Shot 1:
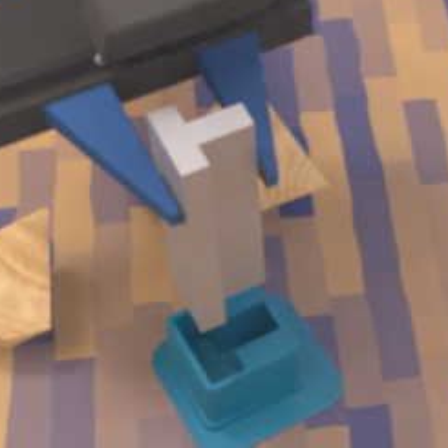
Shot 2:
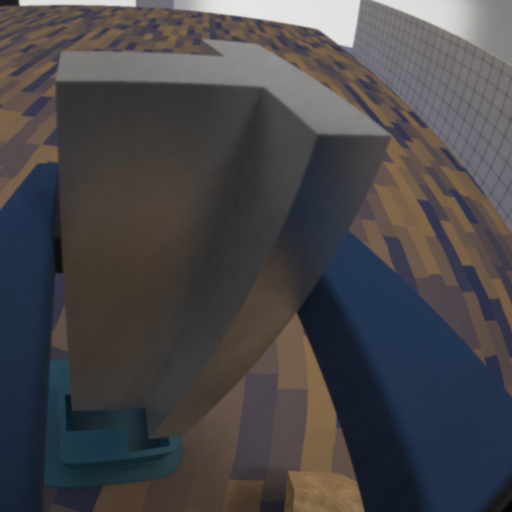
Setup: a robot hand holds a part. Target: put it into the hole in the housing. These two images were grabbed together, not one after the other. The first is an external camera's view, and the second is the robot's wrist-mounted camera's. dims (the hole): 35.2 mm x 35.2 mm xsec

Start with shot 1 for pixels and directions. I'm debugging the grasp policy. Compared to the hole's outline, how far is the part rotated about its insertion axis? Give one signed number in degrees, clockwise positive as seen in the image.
3°
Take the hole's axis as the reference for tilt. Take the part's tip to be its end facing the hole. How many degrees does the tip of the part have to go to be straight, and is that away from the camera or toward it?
2°, toward the camera
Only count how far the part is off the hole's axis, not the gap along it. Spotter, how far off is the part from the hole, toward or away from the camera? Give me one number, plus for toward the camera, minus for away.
-1.6 mm
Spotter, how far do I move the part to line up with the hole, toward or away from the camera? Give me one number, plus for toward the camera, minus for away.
+1.6 mm
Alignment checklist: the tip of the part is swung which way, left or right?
right
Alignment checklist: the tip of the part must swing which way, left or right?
left
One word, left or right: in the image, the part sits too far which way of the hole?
left
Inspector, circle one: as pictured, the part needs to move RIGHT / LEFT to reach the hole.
Right
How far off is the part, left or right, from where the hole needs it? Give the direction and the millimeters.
2.7 mm left
